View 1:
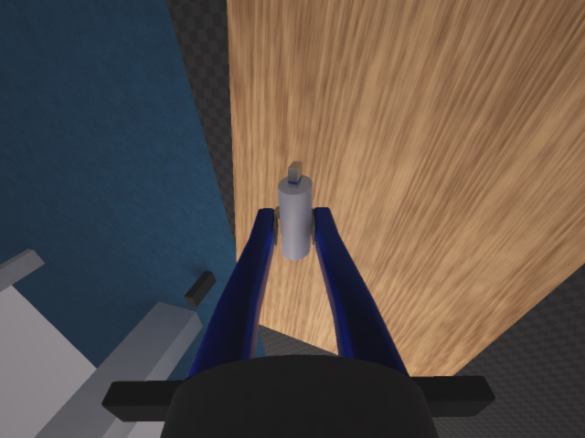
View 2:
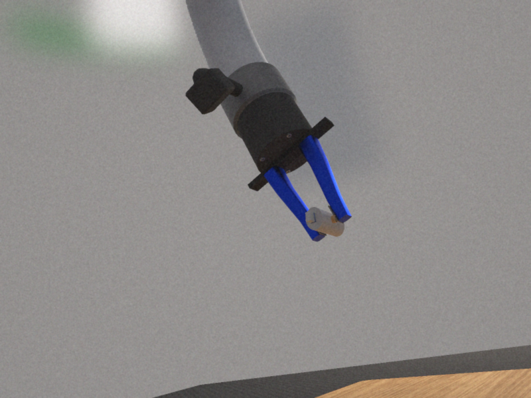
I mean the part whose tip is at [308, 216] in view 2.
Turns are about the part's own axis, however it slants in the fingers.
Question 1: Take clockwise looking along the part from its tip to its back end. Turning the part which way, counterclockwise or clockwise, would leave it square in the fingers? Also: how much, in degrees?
Counterclockwise, 19 degrees
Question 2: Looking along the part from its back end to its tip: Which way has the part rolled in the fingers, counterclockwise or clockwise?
Counterclockwise
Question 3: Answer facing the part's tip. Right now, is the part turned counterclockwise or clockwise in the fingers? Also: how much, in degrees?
Clockwise, 19 degrees
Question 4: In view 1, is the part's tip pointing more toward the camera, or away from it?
Toward
